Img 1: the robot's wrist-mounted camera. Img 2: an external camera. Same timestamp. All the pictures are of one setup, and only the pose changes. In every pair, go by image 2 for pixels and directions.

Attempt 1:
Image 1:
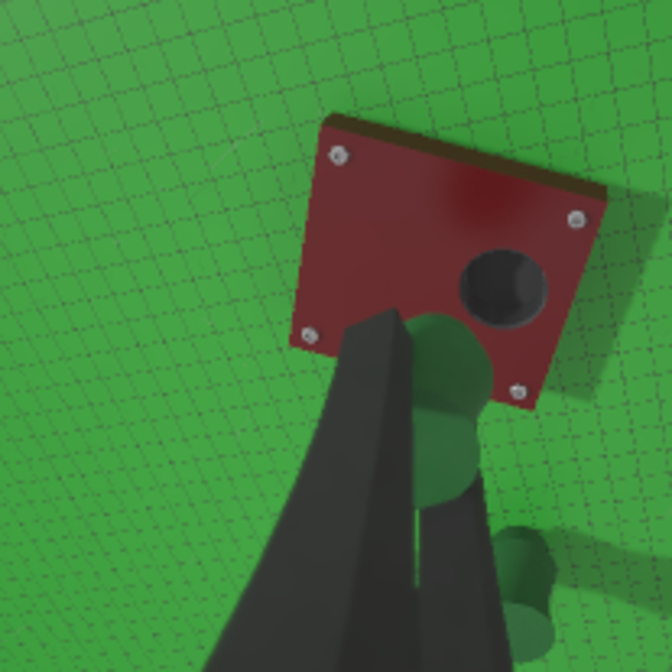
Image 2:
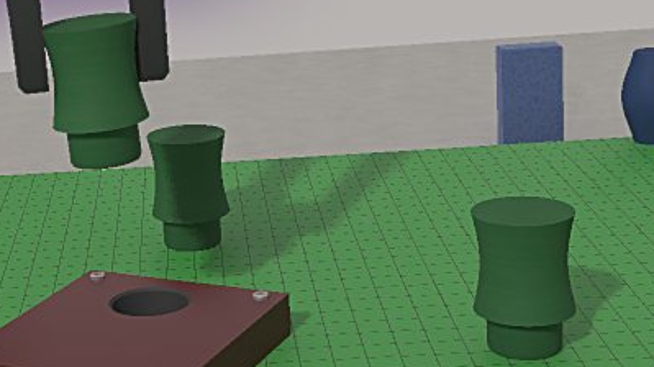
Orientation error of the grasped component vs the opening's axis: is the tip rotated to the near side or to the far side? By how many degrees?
1.1 degrees to the near side

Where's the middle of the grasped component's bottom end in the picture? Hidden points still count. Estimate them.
[106, 160]

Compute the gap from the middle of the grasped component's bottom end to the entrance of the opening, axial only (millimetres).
41.3

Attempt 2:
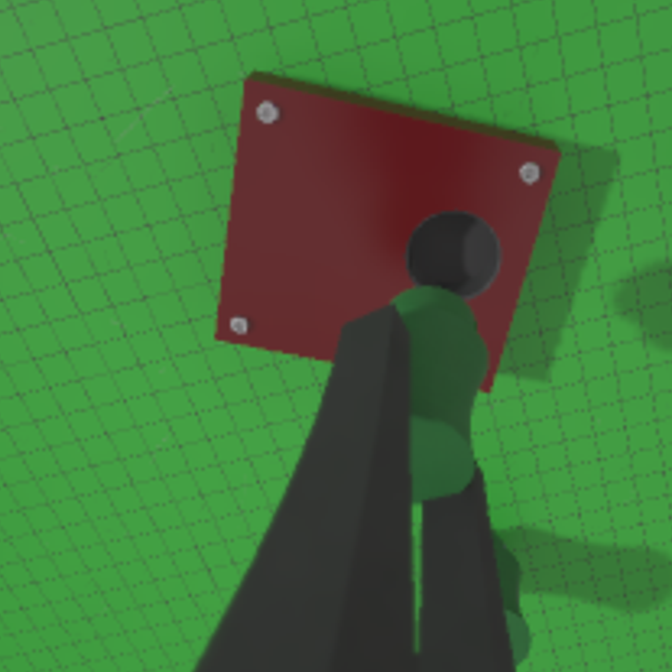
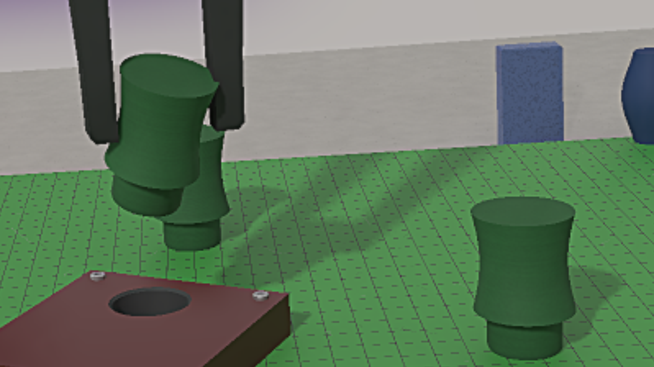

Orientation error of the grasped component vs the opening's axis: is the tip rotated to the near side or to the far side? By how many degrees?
13.3 degrees to the far side

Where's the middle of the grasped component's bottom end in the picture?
[145, 199]

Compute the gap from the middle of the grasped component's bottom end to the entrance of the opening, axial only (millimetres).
29.6

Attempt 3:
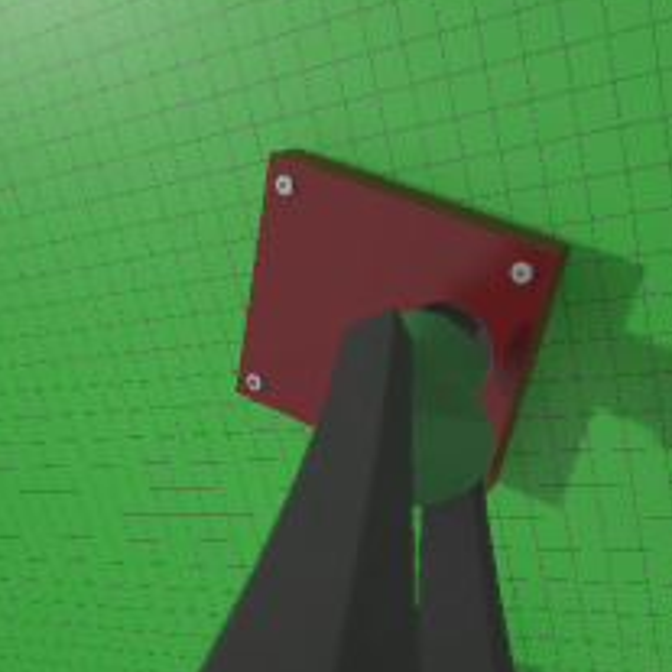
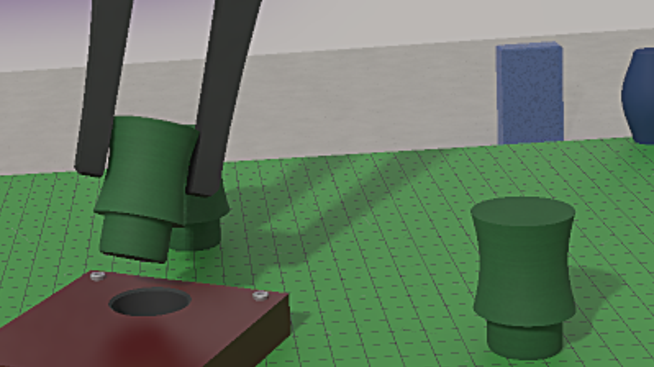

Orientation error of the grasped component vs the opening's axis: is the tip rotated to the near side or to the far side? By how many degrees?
22.4 degrees to the near side

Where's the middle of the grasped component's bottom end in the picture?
[132, 257]

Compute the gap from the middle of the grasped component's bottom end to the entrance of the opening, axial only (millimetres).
12.1
